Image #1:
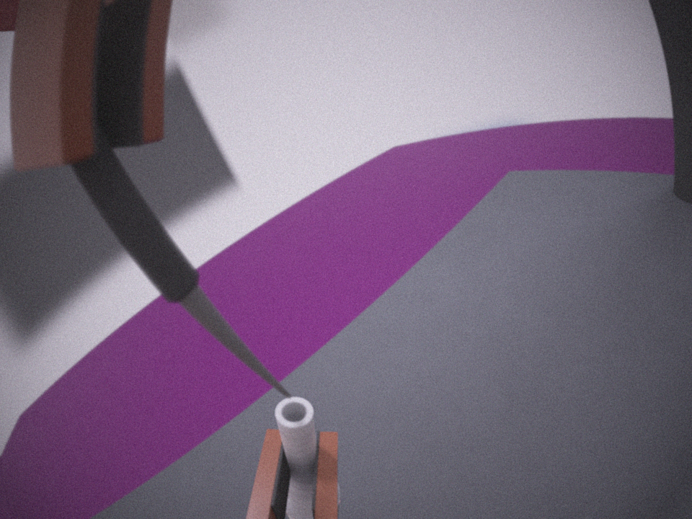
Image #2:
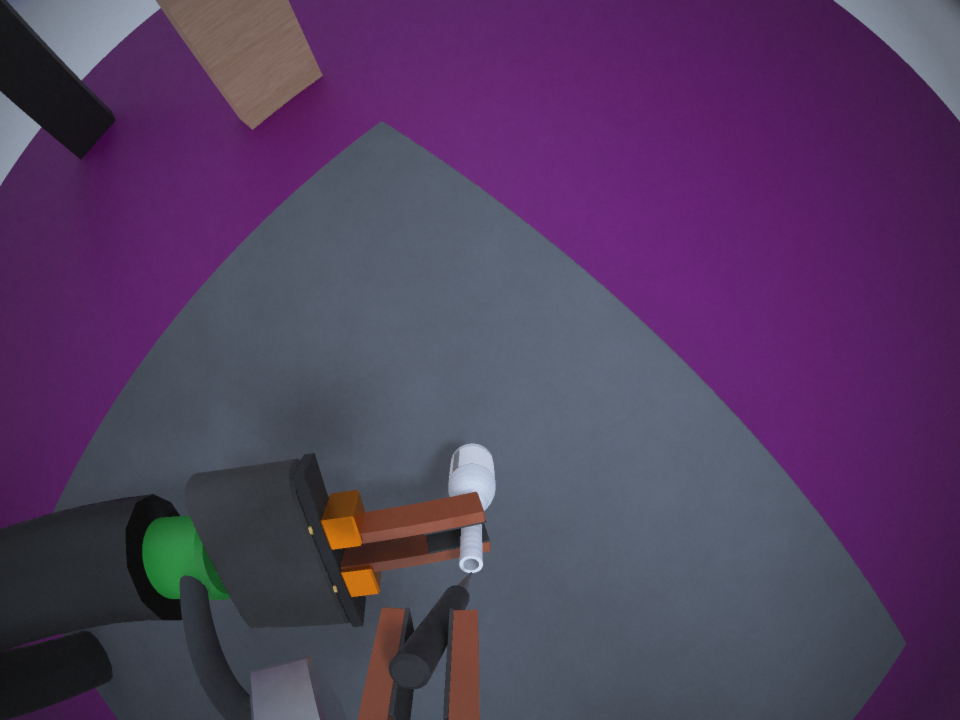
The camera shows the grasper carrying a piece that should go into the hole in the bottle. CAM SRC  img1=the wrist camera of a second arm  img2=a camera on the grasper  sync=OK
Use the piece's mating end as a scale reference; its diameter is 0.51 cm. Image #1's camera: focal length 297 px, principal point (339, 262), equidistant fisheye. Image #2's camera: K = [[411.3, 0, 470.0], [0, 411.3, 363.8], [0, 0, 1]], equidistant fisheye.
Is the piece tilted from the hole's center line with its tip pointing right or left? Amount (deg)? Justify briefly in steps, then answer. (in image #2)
Tip at (471, 573)
50 mm back along its center line: (447, 612)
If it were straight, that would be at (470, 679)
The difference has a component of 22.6 px left
At about 3.62 px/mm, that's 22.6 / 3.62 = 6.2 mm
Its rear end leans asin(6.2 / 50) = 7° that way, so its tip points right
Final answer: right, 7°
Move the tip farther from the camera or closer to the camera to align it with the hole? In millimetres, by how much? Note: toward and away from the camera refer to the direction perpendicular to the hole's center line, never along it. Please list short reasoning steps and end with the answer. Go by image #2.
Image #2: tip at (471, 573), hole at (471, 564)
Image #1: tip at (289, 397), hole at (294, 411)
Let g be the gap along the axis, d the offset away from image #2's camera, and s the offset to the right in image #2
s ≈ 0.1 mm
In image #2 it looks 3.4 mm out along the axis: 0.65 g + 0.76 d = 3.4
In image #1 it looks 3.5 mm out along the axis: 0.57 g - 0.32 d + 0.76 s = 3.5
Solving: g = 5.8 mm, d = -0.4 mm
Final answer: farther, 0.4 mm
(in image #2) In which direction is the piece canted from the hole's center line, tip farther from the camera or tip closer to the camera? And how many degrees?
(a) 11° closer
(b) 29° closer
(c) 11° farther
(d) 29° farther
d
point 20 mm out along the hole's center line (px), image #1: (285, 354)
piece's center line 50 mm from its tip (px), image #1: (129, 217)
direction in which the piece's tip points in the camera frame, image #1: [0.48, 0.76, 0.43]
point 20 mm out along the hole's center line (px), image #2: (470, 599)
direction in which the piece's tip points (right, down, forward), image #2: [0.13, 0.28, 0.95]
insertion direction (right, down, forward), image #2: [0.01, -0.22, 0.98]
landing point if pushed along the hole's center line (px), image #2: (471, 563)
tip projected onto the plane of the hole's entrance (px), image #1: (292, 411)
